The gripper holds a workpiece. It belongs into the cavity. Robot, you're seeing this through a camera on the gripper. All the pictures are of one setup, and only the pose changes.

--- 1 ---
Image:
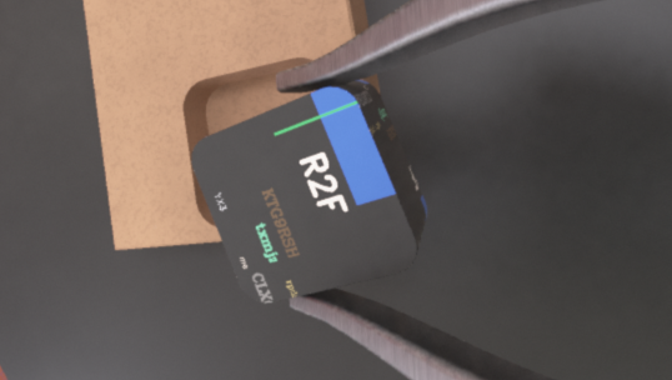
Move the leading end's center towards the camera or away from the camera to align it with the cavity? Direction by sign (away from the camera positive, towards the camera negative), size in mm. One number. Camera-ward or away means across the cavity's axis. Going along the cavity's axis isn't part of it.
27.8

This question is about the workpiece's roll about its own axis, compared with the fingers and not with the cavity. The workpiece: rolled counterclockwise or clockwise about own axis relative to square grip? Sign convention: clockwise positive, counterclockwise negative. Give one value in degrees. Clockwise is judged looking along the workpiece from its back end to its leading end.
-17

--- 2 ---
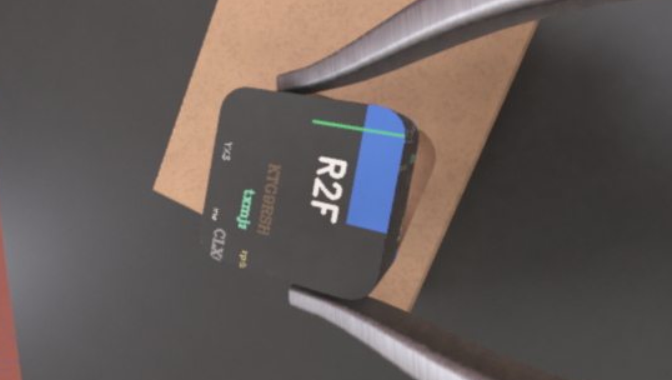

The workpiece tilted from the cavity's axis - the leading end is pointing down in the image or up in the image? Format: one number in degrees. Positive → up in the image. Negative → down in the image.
0

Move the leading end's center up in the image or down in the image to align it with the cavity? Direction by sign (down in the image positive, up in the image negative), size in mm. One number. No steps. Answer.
2.3

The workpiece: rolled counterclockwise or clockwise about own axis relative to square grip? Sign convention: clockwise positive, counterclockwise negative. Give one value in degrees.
14

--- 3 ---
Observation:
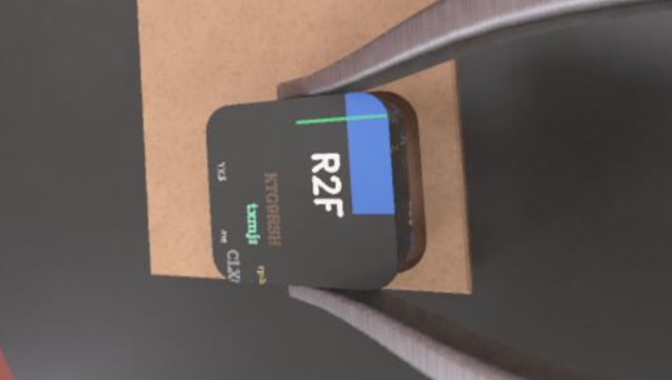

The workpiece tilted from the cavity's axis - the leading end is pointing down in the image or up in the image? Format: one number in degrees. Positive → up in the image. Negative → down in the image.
0

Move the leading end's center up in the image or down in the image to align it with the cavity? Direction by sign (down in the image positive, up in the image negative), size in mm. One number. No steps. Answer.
0.0

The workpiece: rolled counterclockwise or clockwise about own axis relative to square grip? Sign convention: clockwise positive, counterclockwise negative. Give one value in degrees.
0

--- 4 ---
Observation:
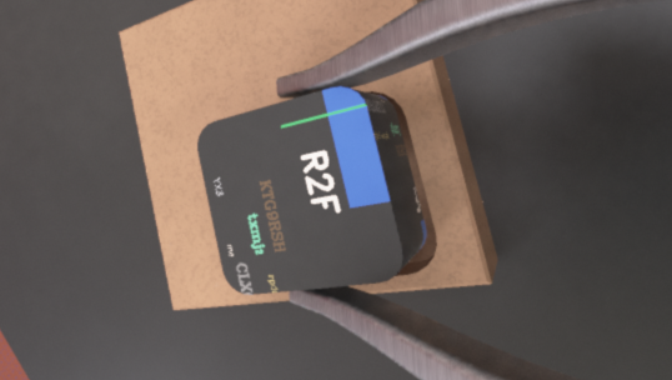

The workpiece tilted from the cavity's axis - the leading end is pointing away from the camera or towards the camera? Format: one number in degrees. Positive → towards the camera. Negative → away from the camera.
0

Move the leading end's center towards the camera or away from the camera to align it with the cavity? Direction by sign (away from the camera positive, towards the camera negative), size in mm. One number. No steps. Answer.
1.7

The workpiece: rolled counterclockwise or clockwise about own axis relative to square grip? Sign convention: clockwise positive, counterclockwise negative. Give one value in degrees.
-10
